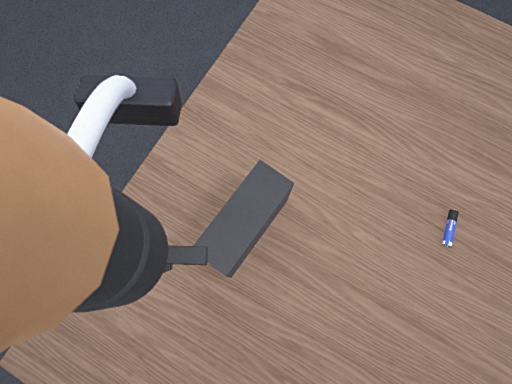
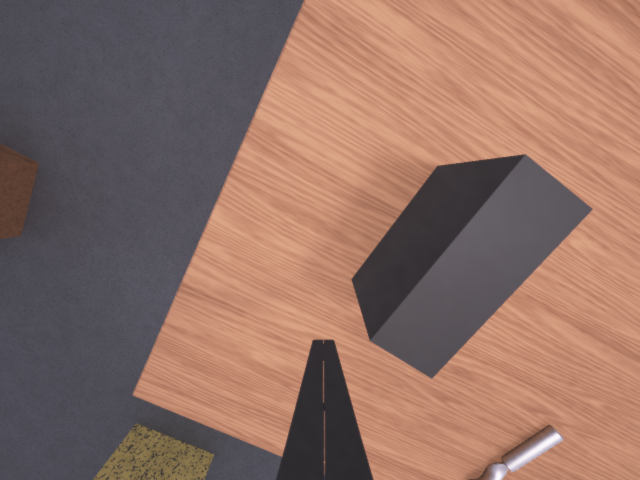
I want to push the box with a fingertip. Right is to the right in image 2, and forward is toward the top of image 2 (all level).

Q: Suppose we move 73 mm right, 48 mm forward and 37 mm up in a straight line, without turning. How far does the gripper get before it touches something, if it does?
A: About 24 mm
